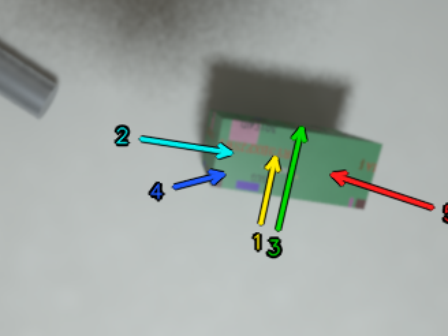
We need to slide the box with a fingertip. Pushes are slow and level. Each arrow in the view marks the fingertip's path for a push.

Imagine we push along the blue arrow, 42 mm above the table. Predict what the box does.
It slides along with almost no turn.
